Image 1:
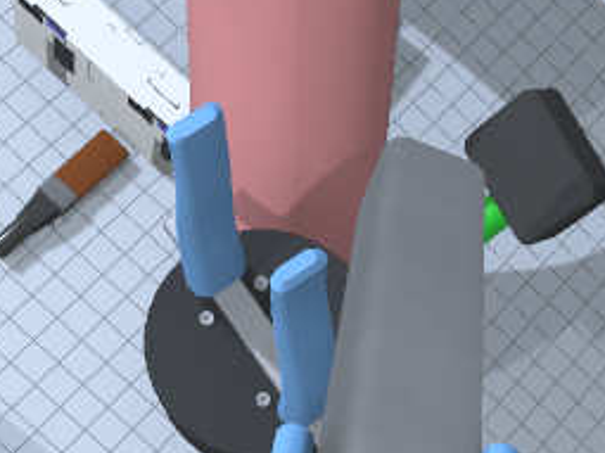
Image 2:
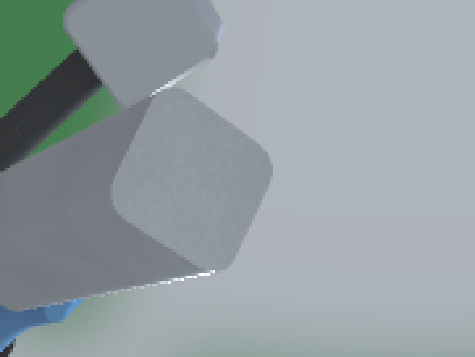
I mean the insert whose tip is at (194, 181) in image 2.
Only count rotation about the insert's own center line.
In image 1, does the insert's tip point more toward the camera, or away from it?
Away

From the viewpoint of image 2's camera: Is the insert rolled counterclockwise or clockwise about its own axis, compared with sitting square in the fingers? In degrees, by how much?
Counterclockwise, 17.1°
